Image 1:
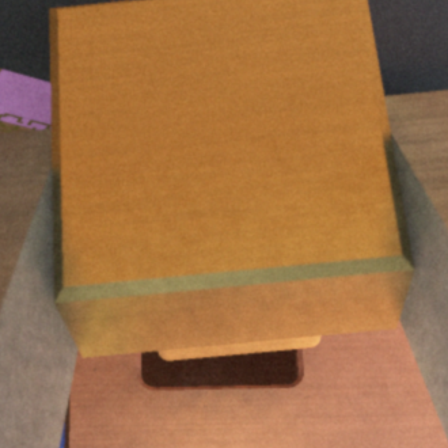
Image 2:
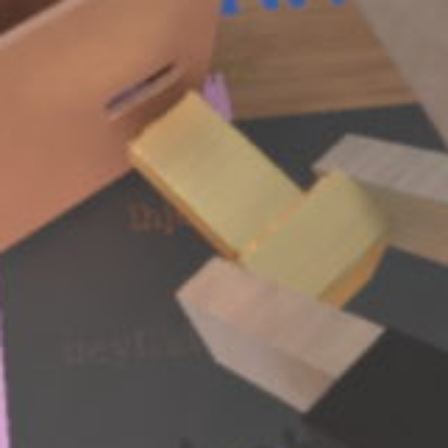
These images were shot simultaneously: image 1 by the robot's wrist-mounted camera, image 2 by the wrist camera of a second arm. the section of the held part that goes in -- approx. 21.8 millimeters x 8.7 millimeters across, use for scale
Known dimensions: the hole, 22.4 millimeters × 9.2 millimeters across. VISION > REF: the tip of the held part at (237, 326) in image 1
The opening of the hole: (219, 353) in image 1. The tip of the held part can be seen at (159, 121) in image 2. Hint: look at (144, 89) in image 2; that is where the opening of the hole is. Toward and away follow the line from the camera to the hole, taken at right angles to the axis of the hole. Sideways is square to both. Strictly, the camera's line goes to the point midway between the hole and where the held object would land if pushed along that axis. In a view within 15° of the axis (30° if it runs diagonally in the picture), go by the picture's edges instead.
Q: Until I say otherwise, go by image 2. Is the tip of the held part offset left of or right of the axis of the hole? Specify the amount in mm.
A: left, 2.0 mm

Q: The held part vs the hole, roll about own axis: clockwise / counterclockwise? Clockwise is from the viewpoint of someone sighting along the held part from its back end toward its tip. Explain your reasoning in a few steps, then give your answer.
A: Across its tip, its midline runs from (129, 147) to (188, 97)
Matched to the hole, that would run from (129, 146) to (188, 97)
So it's rolled about 2° counterclockwise
Answer: counterclockwise

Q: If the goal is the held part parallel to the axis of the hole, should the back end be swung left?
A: yes

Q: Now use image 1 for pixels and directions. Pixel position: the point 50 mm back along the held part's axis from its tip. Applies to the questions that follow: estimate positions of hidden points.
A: (220, 149)

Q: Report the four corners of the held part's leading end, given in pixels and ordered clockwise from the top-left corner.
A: (164, 310), (306, 297), (311, 341), (167, 354)

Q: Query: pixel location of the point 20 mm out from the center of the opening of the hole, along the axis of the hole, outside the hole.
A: (232, 301)

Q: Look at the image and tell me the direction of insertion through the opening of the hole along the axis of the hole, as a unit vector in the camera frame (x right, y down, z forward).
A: [-0.07, 0.45, 0.89]

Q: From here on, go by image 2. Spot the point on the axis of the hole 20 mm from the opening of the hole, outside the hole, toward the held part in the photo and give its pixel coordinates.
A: (195, 153)

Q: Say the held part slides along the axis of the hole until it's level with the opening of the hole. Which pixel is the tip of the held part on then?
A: (138, 95)

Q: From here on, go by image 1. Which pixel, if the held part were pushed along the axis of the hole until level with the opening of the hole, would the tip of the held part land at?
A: (231, 346)

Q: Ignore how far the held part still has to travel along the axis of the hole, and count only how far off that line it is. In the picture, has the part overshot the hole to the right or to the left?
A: It has overshot to the right.

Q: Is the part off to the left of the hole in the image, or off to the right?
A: It's off to the right.
